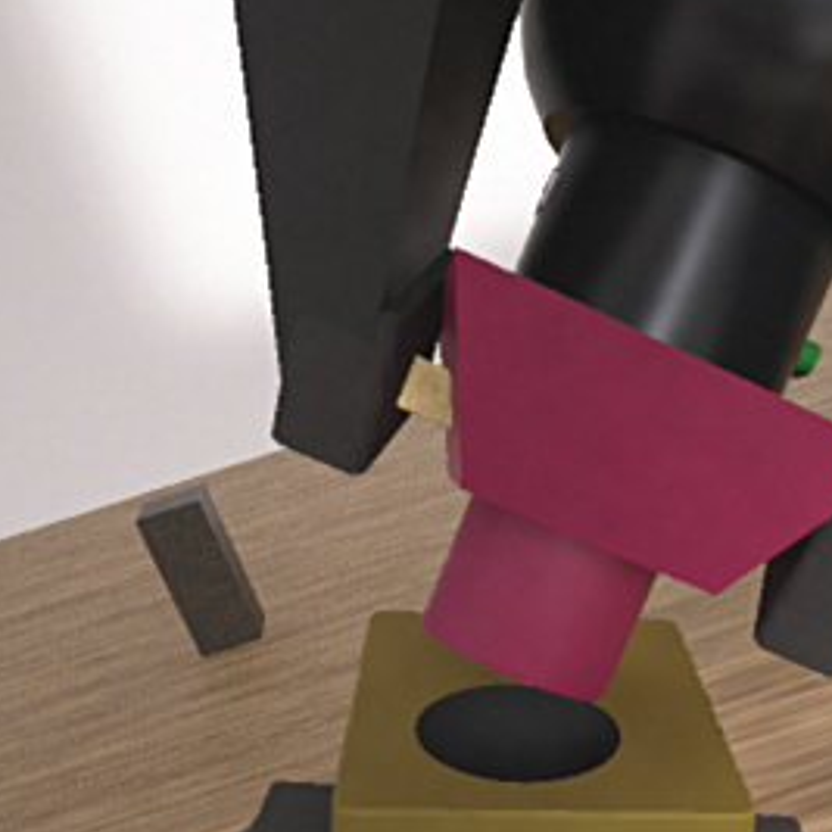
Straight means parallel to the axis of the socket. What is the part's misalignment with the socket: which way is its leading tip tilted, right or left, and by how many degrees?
Left, 19.5 degrees
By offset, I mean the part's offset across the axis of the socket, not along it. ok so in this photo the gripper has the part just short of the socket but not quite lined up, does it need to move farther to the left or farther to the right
farther to the right
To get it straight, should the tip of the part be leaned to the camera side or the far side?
Lean it 16.3° to the far side.
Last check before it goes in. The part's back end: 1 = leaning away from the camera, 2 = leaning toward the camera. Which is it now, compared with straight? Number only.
1
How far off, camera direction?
2 mm too far from the camera.
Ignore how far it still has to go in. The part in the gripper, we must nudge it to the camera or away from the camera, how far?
To the camera, 2 mm.
